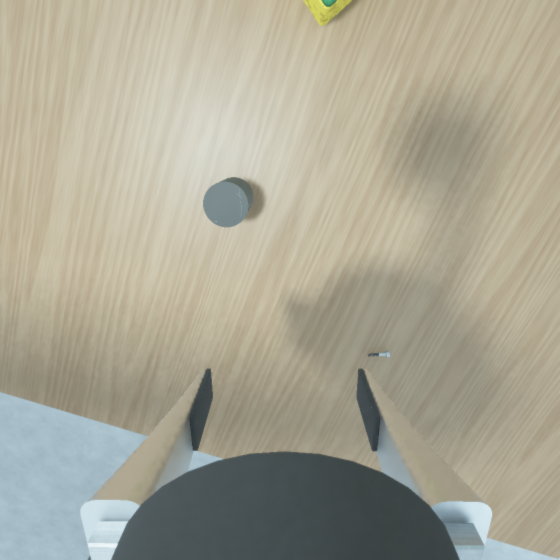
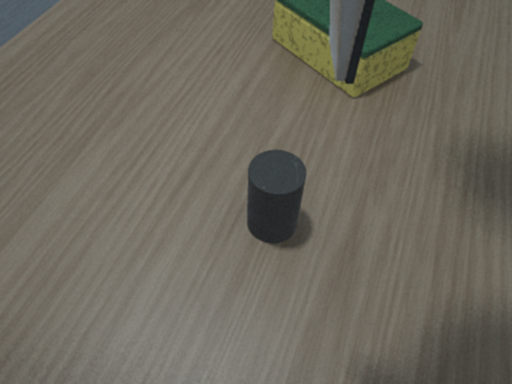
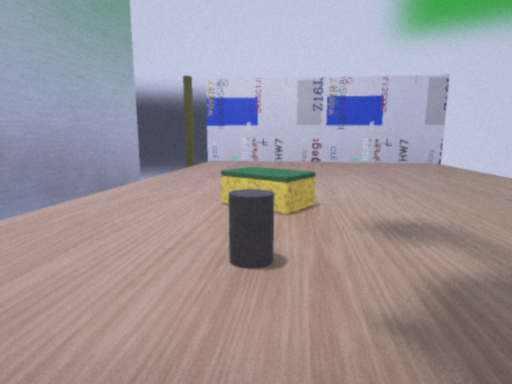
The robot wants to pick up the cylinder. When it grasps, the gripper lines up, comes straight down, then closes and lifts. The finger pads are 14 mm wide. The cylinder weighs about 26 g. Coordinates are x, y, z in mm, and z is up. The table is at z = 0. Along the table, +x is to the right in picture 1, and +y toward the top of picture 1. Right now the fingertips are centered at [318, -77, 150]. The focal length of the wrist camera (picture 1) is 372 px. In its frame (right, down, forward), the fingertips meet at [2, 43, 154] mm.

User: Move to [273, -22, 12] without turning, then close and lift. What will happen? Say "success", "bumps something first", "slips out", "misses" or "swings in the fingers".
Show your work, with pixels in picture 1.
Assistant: Open fingertips: [179, 203] and [263, 203]
Their height above the table: 12 mm
Way in: clear.
The fingers overlap it by 32 mm from their tips.
Width at the pads: 28 mm
Once gripped, the pads press on it head-on.
Weight: about 26 g
Center of mass: [230, 200], 4 mm horizontally from the middle of where it's gripped
The pads can hold that.
Answer: success
